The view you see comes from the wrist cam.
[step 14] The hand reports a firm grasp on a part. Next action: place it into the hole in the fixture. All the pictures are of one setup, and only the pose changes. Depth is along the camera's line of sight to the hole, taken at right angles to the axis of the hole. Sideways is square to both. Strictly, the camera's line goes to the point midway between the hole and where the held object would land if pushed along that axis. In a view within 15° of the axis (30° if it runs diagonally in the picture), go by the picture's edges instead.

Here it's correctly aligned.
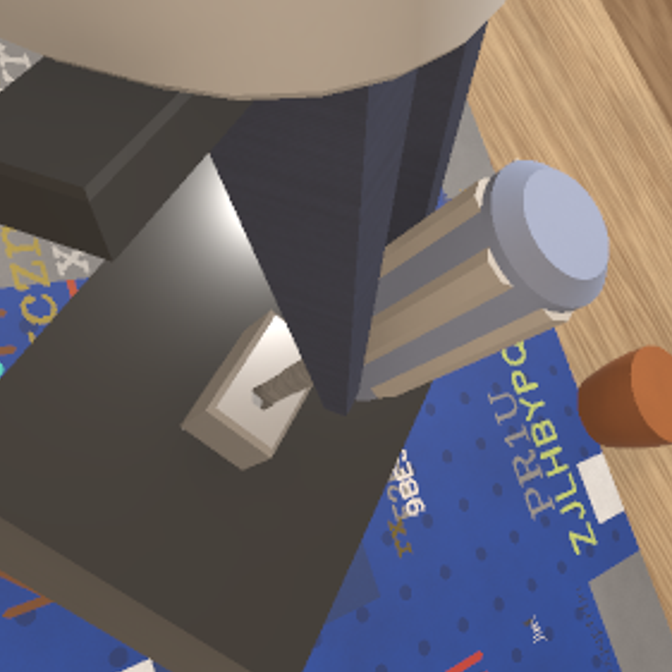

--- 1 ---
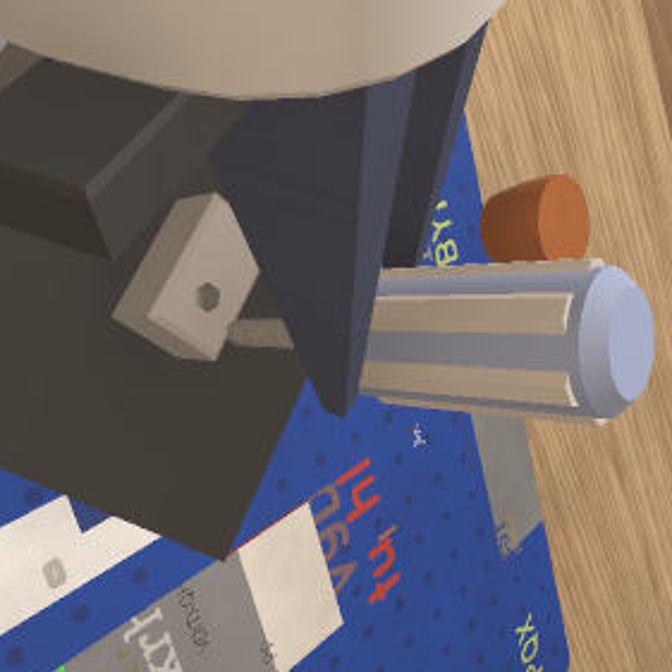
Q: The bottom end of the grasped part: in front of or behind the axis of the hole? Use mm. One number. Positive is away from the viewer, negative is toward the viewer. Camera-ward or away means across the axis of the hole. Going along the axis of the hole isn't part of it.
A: 7.0

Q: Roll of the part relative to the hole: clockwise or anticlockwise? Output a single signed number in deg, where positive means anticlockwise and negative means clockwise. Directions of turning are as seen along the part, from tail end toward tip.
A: 0

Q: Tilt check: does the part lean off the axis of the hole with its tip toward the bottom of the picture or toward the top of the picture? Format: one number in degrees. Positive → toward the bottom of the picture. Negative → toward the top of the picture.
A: 0

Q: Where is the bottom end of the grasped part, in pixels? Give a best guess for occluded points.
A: [235, 332]

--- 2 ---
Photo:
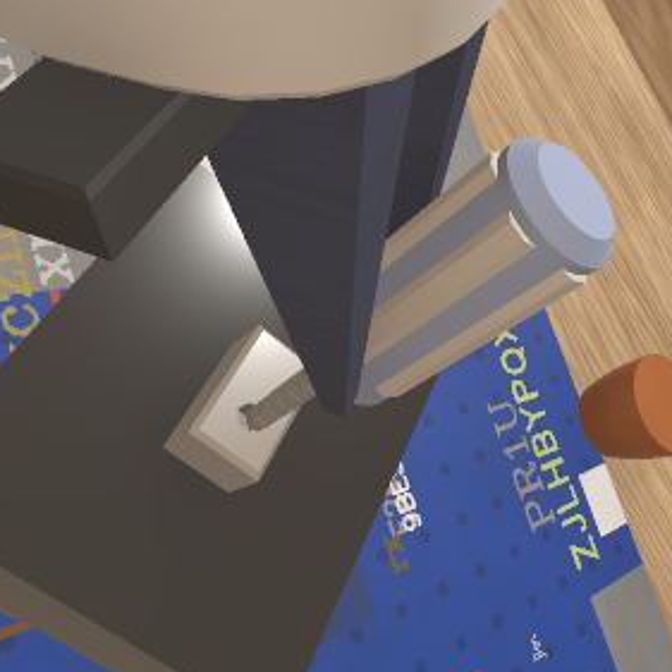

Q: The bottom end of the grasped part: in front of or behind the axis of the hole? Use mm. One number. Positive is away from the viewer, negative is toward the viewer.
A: 0.6

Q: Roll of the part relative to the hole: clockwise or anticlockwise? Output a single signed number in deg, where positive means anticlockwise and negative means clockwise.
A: 0

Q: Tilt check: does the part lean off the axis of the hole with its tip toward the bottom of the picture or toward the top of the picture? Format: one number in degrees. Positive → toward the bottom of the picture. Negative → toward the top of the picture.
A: 5

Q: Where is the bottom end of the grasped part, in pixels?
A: [255, 420]

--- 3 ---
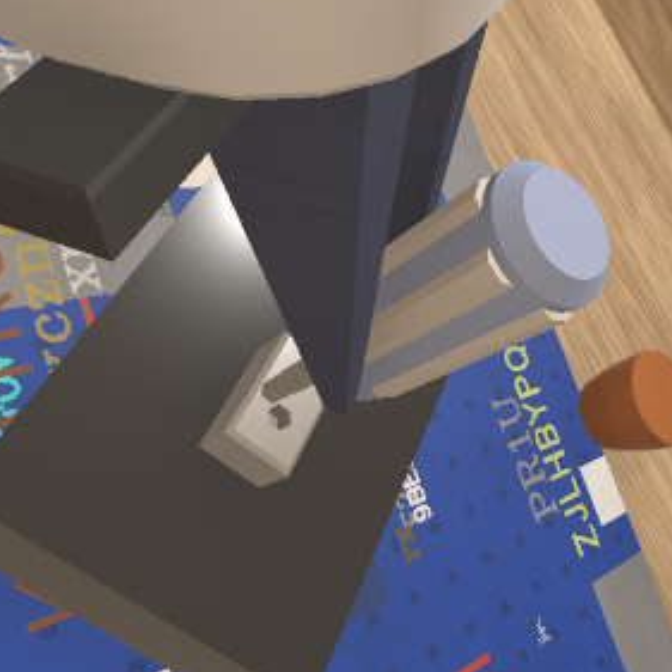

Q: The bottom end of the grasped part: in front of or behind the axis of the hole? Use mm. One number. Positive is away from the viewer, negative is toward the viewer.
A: -3.6

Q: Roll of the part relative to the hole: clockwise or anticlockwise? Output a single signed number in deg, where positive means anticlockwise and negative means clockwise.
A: -1

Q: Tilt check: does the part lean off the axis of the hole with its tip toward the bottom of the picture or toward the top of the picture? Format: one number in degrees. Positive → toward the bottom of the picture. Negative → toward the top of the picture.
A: 0

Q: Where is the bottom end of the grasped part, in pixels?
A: [272, 391]

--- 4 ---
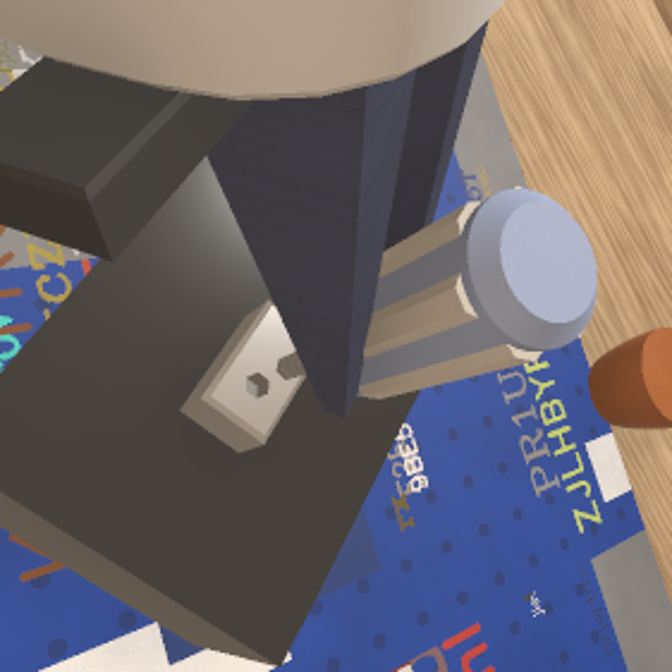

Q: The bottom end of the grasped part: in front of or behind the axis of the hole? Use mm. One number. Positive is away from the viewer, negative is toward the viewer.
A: 3.6

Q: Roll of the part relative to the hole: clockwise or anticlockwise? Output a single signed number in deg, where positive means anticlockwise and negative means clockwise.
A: -9

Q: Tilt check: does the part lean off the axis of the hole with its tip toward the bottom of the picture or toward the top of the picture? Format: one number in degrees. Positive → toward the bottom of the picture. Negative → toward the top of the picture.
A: -2

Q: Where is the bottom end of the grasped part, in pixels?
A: [286, 368]

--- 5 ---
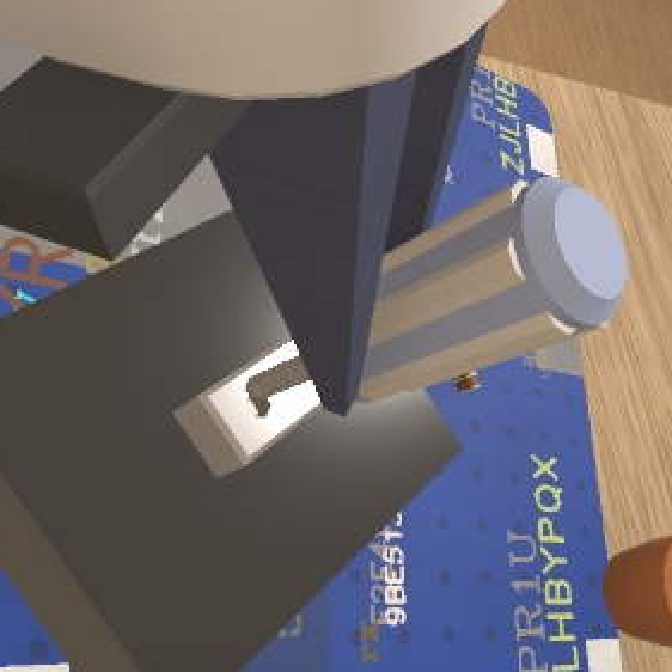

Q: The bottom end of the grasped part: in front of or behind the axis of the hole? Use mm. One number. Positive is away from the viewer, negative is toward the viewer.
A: -0.7

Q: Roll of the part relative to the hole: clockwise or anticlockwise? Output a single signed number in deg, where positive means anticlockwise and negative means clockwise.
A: 2

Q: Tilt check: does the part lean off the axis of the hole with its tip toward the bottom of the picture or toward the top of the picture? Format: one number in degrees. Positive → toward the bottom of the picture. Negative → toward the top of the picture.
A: -4

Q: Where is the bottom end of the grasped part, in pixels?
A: [255, 388]

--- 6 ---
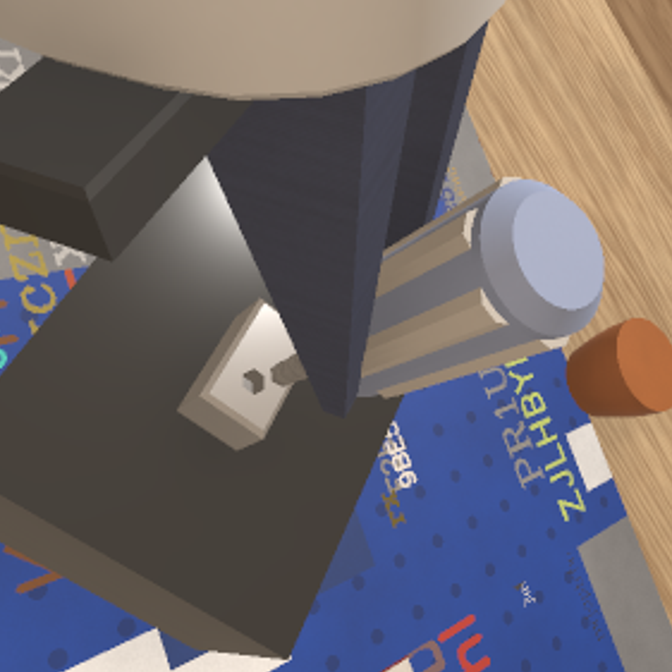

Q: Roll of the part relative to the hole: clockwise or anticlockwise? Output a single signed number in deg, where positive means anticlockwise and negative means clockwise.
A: 7

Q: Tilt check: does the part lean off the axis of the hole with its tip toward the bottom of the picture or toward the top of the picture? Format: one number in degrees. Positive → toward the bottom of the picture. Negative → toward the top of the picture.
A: -2

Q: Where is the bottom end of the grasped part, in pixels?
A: [280, 374]

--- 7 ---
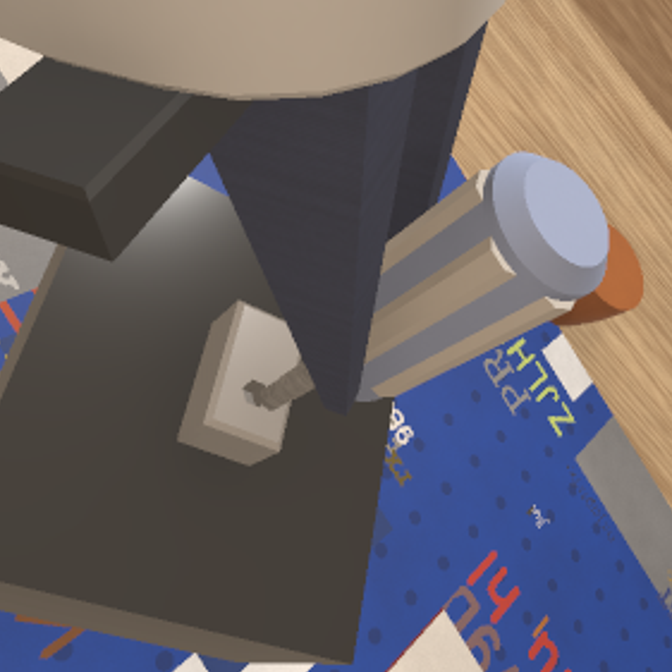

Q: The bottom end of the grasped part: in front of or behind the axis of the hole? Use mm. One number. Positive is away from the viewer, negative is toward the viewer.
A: 2.2

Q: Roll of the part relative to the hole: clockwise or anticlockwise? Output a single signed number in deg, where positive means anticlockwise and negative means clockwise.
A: -16

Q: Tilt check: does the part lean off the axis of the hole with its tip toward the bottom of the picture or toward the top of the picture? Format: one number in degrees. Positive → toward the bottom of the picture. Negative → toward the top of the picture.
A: 1

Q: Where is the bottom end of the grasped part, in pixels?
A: [269, 399]
